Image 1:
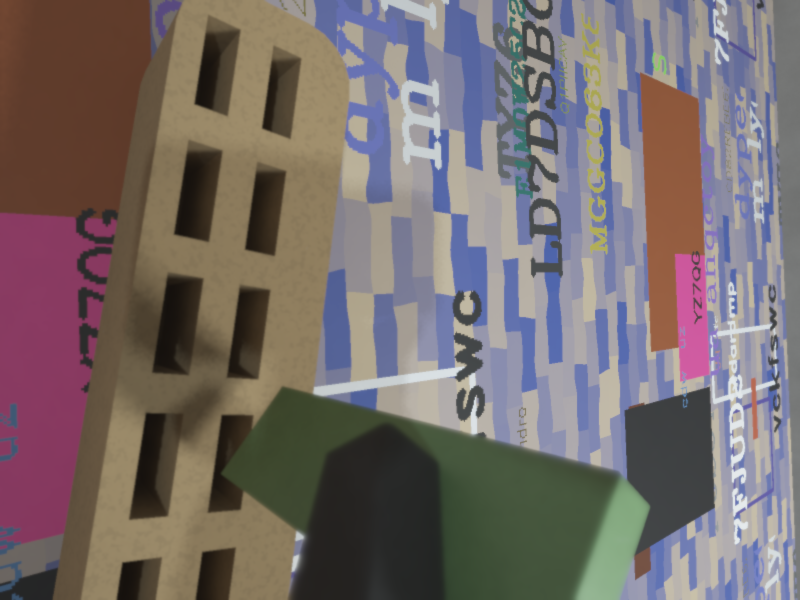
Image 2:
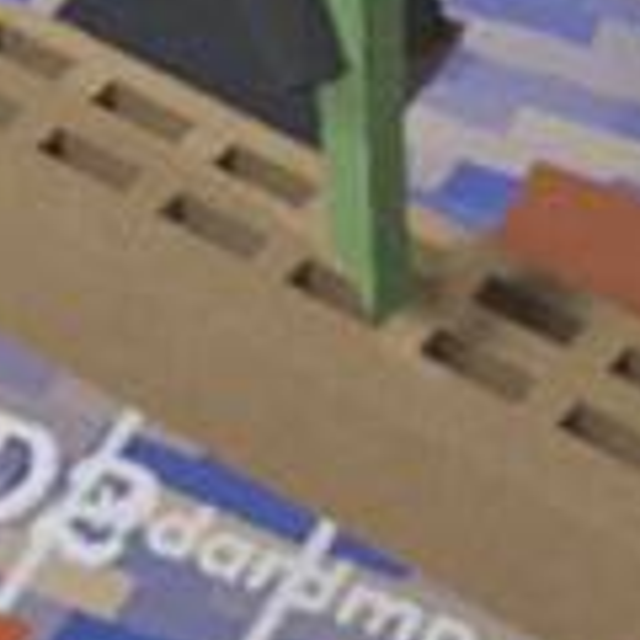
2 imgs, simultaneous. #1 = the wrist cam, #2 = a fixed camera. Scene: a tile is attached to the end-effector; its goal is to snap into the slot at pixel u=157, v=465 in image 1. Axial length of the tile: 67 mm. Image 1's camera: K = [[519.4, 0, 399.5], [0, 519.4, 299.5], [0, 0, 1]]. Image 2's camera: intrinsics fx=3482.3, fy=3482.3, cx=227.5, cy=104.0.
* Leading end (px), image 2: (369, 273)
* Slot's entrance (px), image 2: (394, 241)
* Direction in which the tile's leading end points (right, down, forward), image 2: [0.06, 0.71, 0.70]
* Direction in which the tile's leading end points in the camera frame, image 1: [-0.60, 0.03, 0.80]

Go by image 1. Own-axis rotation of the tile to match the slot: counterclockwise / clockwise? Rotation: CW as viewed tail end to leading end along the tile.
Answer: Counterclockwise

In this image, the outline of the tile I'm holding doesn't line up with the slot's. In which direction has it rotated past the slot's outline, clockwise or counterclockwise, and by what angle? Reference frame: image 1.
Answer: Clockwise, 31°.
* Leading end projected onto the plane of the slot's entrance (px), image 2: (371, 319)
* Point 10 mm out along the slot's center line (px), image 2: (393, 197)
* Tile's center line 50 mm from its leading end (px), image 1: (450, 524)
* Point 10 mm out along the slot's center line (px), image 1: (170, 478)
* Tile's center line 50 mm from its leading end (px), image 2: (359, 33)
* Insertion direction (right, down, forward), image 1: [-0.60, 0.03, 0.80]

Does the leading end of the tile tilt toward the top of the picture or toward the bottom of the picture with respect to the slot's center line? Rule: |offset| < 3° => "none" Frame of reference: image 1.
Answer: none

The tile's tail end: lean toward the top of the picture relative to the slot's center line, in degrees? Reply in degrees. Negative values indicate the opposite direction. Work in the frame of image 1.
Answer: 0

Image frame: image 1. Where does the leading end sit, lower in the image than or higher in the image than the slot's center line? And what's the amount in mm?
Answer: Higher, 4.8 mm

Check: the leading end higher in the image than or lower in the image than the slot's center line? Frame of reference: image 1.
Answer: Higher
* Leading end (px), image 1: (265, 436)
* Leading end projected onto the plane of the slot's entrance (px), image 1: (244, 427)

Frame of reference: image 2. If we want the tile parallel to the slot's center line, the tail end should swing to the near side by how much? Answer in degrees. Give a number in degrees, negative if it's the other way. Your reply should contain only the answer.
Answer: 0
